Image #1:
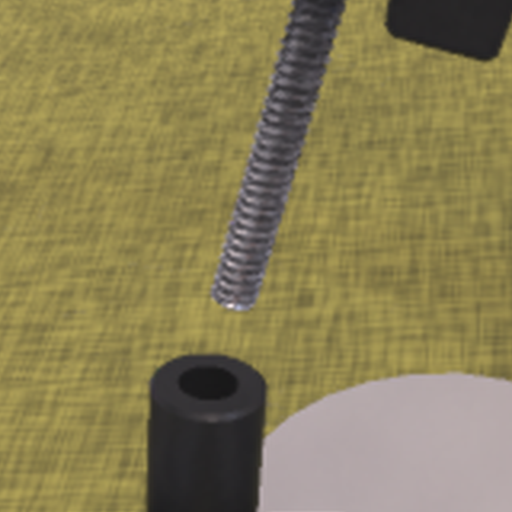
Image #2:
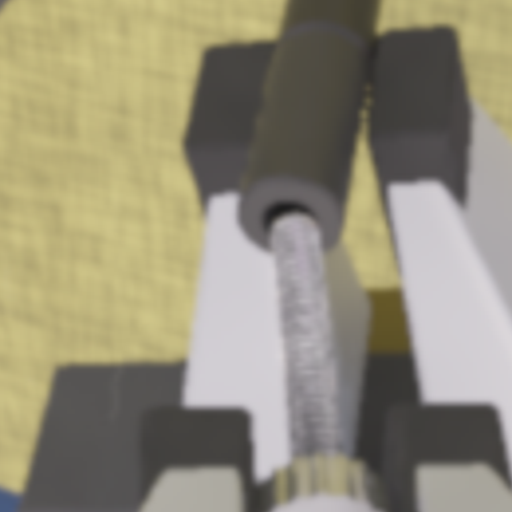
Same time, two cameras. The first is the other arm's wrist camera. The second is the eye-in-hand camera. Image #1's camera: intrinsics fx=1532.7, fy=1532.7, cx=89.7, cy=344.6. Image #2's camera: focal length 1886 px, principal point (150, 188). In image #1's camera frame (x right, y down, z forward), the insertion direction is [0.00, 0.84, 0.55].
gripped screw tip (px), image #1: (232, 299)
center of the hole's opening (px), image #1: (208, 382)
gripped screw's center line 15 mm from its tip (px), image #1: (280, 135)
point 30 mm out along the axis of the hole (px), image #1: (227, 35)
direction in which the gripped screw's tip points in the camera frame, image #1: [-0.19, 0.82, 0.54]
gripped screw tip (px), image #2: (294, 232)
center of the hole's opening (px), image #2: (289, 221)
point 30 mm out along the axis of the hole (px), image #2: (236, 482)
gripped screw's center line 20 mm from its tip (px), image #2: (310, 402)
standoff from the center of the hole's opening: 6 mm
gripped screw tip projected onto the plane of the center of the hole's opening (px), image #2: (303, 187)
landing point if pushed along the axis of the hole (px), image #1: (228, 357)
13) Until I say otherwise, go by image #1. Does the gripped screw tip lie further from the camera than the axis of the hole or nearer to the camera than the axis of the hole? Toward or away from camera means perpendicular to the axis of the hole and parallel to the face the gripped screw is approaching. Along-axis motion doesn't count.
further
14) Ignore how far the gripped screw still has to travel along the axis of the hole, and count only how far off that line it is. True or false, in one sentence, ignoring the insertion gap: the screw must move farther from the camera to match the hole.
False, it must not move farther from the camera.
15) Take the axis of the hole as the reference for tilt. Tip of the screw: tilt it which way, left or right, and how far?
11° to the right
